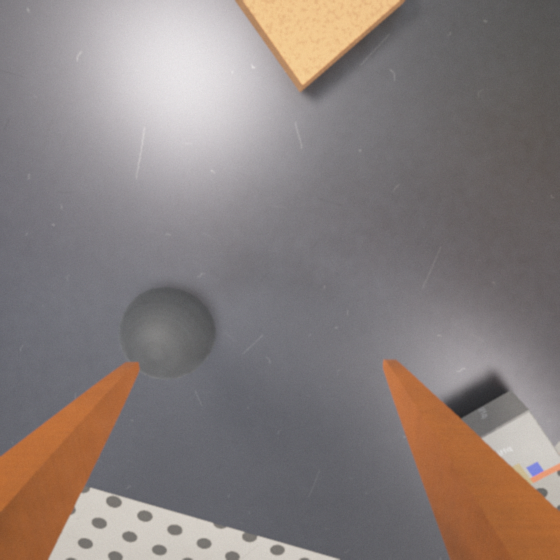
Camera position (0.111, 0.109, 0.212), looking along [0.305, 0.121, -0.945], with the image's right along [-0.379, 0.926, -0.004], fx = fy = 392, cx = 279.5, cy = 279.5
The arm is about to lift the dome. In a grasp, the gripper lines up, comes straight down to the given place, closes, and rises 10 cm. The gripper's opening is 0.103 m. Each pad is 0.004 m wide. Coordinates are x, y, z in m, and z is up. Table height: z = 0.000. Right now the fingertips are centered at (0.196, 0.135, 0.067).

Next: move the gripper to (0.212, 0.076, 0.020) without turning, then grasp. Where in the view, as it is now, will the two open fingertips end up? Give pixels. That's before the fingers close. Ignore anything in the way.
(55, 305) and (248, 303)

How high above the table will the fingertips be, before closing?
0.020 m

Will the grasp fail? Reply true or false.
true

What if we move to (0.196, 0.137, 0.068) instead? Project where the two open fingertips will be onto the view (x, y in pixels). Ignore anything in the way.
(142, 367) and (387, 365)
